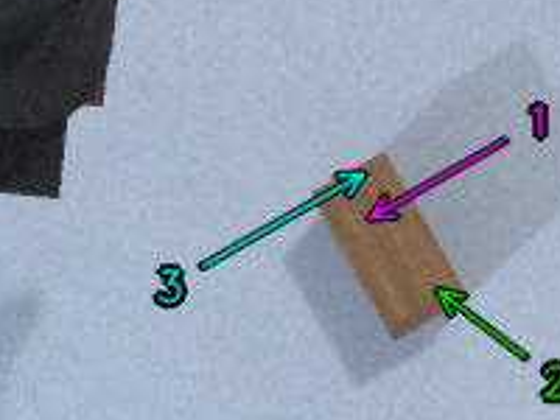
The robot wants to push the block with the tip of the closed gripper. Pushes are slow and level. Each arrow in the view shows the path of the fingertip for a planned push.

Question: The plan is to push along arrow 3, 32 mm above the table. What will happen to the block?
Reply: It slides, and turns clockwise by about 30° (seen from above).
